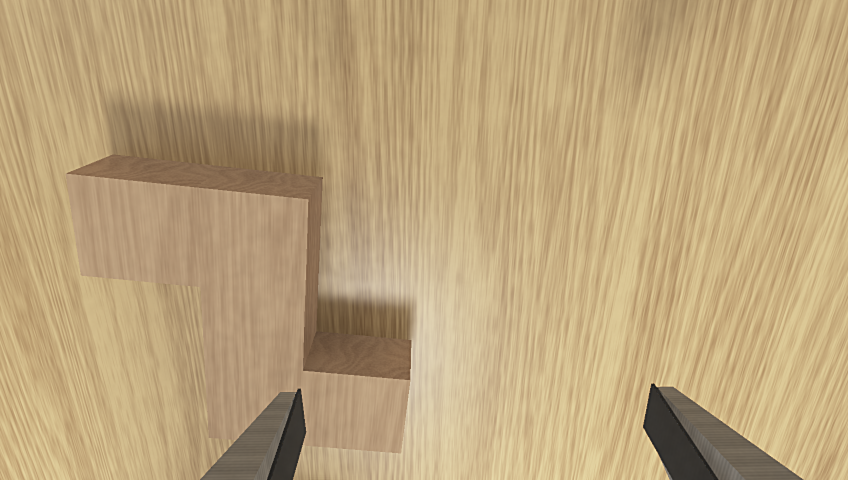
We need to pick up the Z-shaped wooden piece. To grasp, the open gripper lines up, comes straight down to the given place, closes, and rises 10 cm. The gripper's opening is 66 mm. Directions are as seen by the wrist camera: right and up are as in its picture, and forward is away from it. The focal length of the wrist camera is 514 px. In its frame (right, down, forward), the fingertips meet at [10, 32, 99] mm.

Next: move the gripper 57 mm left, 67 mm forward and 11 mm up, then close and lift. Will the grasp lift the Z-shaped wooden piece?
Yes.
